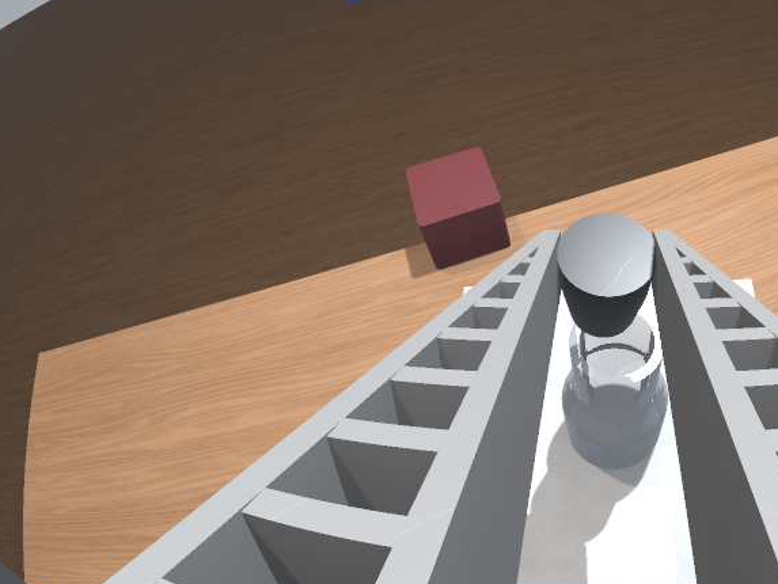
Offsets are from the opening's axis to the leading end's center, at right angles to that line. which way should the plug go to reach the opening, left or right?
right
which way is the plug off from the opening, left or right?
left
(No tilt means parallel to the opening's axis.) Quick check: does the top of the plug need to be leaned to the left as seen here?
Yes.
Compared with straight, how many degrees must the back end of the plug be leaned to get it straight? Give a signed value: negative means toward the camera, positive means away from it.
+2°
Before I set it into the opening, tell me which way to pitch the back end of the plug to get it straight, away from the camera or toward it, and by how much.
Away from the camera by 2°
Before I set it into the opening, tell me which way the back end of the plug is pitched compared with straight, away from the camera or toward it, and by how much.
Toward the camera by 2°
